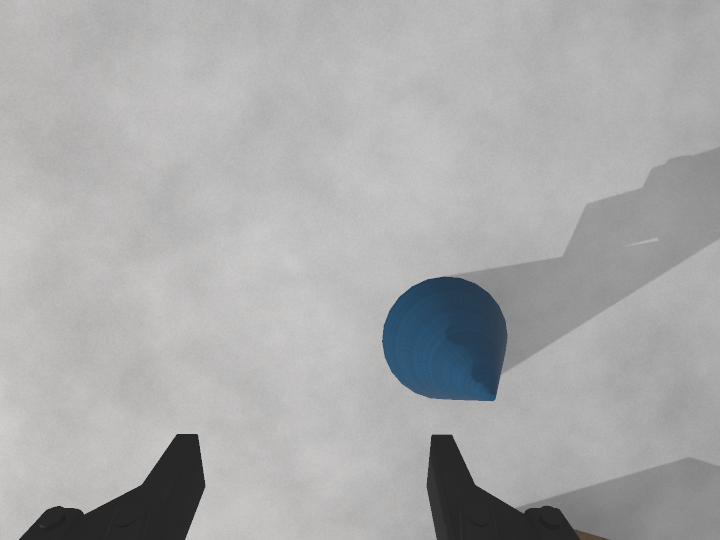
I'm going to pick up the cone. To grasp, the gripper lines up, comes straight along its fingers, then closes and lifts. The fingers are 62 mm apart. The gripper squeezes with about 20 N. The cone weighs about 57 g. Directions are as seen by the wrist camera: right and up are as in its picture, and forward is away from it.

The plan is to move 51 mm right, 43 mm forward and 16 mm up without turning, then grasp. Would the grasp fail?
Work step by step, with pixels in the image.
Open fingertips: [381, 367] and [547, 368]
Their height above the table: 41 mm
Way in: clear.
The fingers overlap it by 27 mm from their tips.
Width at the pads: 24 mm
Once gripped, the pads press on it about 25° from head-on.
Weight: about 57 g
Center of mass: [453, 350]
The pads can hold that.
Answer: No.
